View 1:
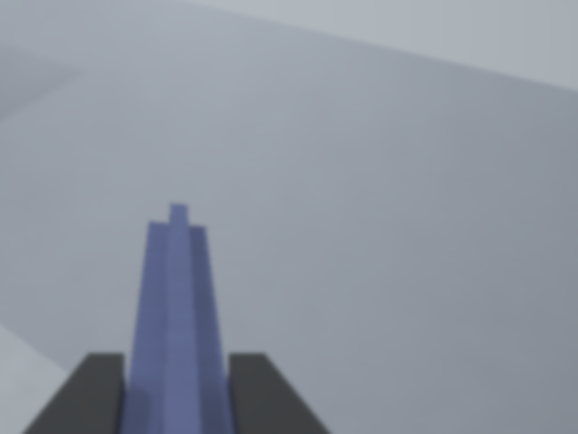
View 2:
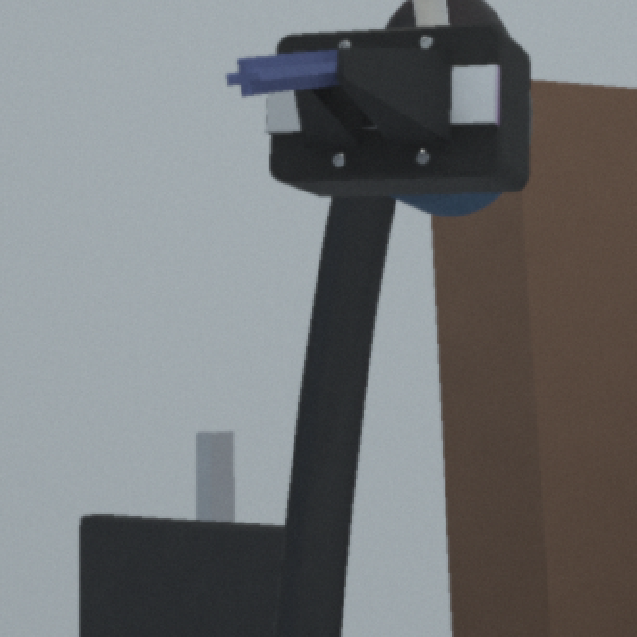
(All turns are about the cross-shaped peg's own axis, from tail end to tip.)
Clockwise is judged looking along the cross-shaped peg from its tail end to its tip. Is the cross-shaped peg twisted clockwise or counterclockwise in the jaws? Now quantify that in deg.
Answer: 5 deg clockwise

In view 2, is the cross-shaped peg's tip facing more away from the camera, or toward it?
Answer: Toward

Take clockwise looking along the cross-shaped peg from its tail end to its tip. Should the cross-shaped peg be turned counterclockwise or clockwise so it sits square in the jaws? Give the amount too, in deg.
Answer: 5 deg counterclockwise
